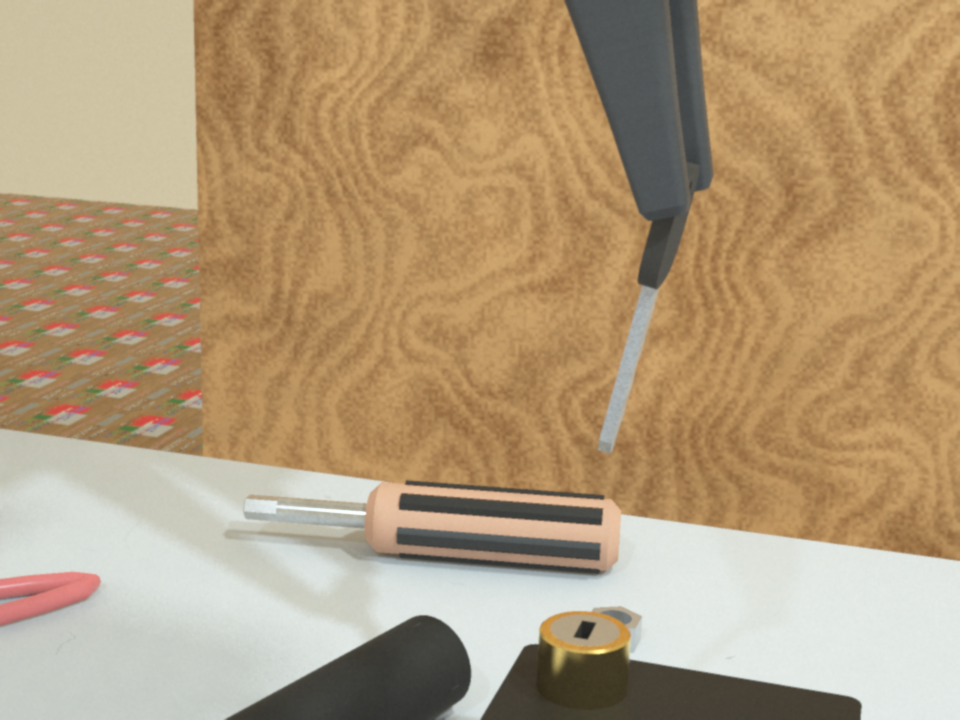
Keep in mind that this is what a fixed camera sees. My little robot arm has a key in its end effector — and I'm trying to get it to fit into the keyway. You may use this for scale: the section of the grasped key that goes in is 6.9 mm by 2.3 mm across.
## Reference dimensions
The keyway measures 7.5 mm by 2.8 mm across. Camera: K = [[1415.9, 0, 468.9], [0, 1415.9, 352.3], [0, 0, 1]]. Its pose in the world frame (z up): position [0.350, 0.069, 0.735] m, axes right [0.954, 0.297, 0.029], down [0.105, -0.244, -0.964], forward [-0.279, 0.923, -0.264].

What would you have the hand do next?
Tilt the key's tail end 11 degrees left and 6 degrees to the far side, pivoting on its bottom. Shift the key 1.8 mm left and 1.5 mm to the far side. Then guide it straight in.
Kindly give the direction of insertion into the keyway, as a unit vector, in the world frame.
[0.00, 0.00, -1.00]
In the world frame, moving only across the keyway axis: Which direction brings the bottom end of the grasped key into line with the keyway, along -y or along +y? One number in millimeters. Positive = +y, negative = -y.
1.2
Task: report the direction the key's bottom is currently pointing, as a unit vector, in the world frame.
[-0.21, 0.06, -0.98]
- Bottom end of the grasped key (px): (605, 449)
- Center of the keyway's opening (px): (584, 630)
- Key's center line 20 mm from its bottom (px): (634, 348)
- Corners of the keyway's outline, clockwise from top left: (582, 620), (596, 622), (587, 640), (573, 637)
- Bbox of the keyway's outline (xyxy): [573, 620, 596, 640]
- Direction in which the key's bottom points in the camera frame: [-0.21, 0.90, 0.37]
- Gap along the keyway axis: 36.1 mm
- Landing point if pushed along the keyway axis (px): (594, 634)
